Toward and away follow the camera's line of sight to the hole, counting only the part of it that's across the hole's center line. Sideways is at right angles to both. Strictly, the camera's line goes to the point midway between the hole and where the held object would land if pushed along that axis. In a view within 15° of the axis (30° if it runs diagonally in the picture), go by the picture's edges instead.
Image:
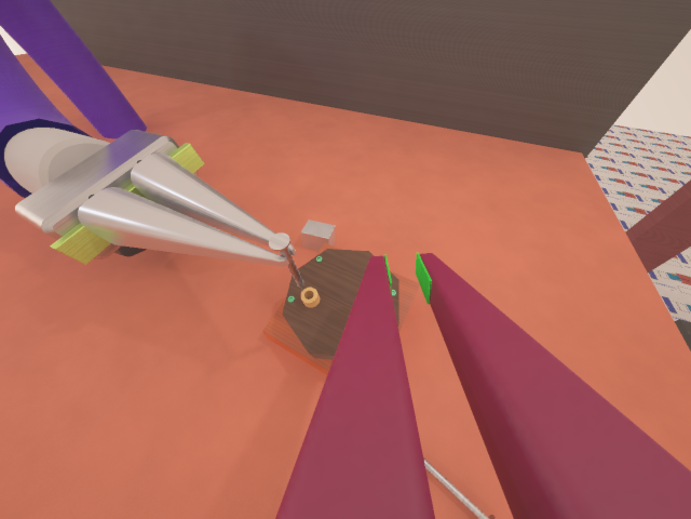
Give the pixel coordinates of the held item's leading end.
(303, 289)
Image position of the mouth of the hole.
(309, 294)
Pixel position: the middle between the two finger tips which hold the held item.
(290, 257)
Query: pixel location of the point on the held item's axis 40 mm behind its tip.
(285, 252)
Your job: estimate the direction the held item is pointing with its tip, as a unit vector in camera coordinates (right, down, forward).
[0.06, 0.51, 0.86]
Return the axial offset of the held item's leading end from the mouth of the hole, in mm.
19.4 mm
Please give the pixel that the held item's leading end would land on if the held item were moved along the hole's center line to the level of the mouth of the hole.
(309, 300)
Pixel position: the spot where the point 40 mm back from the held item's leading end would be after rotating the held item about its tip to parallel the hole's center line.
(284, 253)
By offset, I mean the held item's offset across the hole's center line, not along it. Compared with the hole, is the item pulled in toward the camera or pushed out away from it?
Pulled in
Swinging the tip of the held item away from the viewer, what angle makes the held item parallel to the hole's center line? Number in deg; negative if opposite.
1
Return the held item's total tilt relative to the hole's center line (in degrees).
1°
